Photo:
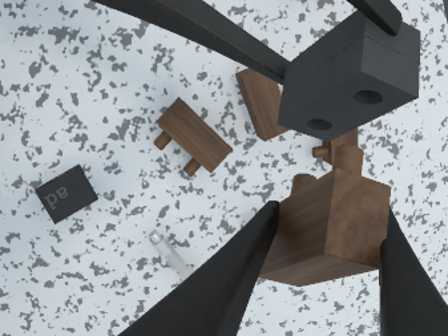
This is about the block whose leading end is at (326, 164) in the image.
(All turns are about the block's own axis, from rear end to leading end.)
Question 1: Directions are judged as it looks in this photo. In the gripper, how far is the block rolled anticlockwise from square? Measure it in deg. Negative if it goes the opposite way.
-32

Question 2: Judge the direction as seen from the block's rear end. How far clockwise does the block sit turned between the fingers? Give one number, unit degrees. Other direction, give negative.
32
